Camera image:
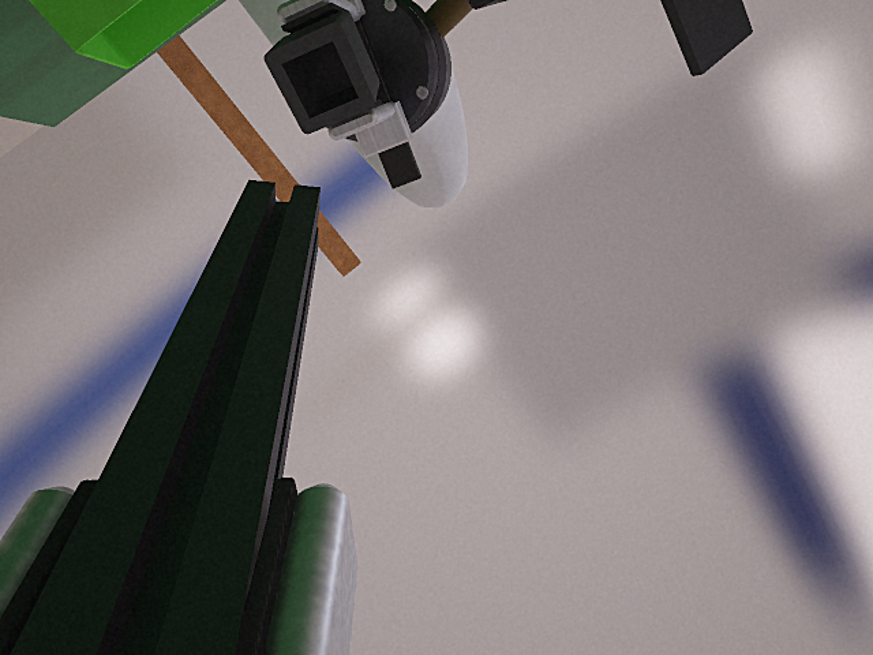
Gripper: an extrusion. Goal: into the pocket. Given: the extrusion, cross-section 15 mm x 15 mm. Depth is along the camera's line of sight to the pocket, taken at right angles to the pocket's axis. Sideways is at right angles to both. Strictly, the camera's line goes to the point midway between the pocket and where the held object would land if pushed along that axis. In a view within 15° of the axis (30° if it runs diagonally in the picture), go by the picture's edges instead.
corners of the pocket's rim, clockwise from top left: (281, 64), (332, 41), (358, 97), (309, 118)
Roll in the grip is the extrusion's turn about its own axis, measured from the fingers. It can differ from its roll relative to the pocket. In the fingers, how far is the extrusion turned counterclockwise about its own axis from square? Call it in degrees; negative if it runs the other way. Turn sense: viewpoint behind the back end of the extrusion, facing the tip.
-8
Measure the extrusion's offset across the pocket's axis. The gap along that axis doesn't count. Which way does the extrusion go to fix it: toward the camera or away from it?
Toward the camera, 12 mm.
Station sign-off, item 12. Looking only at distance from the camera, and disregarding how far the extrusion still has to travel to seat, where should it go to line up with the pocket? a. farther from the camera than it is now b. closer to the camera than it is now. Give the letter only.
b
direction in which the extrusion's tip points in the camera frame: [-0.11, -0.55, 0.83]
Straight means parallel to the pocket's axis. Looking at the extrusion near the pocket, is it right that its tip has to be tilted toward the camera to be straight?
Yes
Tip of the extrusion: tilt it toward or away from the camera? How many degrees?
Toward, 5°
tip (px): (284, 215)
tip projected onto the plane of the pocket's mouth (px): (323, 127)
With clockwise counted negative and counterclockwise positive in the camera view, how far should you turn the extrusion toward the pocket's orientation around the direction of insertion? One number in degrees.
+30°
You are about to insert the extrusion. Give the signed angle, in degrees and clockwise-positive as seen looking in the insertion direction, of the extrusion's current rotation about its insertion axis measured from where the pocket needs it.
+30°
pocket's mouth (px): (320, 81)
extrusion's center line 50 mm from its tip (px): (245, 347)
